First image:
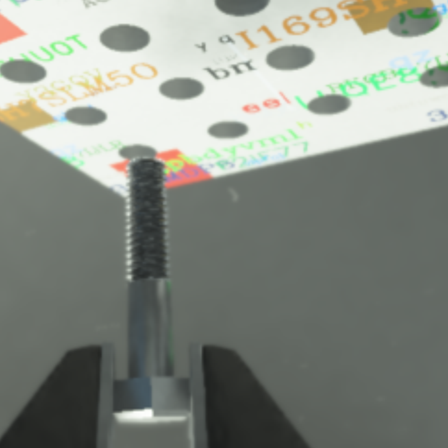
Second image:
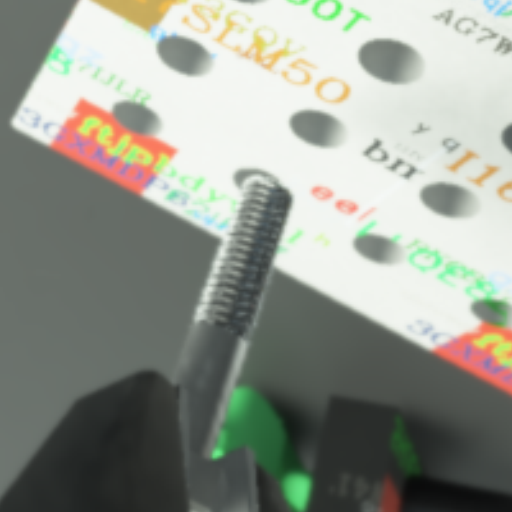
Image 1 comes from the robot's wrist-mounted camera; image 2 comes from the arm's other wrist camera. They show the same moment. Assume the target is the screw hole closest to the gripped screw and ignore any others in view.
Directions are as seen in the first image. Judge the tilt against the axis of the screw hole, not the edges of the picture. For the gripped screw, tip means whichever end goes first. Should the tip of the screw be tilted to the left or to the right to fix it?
The tip should be tilted to the right.
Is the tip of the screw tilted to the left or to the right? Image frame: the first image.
The tip is tilted to the left.
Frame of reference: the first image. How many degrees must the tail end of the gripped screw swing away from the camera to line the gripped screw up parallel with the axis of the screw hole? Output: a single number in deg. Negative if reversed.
-3.2
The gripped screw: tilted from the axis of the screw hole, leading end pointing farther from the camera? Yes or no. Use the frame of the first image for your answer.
no
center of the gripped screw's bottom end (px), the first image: (145, 163)
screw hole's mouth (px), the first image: (181, 88)
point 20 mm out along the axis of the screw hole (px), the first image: (185, 241)
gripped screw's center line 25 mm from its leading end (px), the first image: (151, 394)
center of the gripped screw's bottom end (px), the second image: (269, 190)
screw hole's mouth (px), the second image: (318, 129)
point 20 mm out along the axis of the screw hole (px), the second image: (265, 313)
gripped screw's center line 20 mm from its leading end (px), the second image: (194, 410)
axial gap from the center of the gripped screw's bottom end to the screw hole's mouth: 10.7 mm
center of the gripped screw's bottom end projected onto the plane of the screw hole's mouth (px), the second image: (298, 98)
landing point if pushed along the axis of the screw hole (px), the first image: (146, 87)
